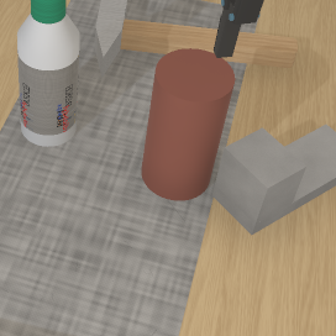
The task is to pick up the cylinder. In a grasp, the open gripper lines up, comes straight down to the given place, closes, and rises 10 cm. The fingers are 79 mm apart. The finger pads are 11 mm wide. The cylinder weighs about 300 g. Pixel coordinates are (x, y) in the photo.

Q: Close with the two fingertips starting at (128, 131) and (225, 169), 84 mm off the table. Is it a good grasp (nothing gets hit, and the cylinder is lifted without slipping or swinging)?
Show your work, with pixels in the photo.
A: Way in: clear.
Between the pads: nothing. They close 13 mm to the side of it.
Answer: No.
